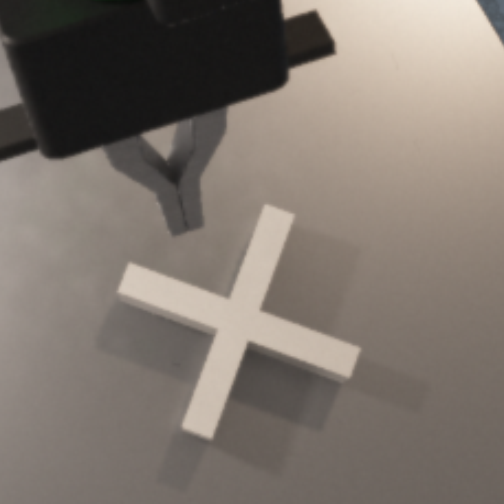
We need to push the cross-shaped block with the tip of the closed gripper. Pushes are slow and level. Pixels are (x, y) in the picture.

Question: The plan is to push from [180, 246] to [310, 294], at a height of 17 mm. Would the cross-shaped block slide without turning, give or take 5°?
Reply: No
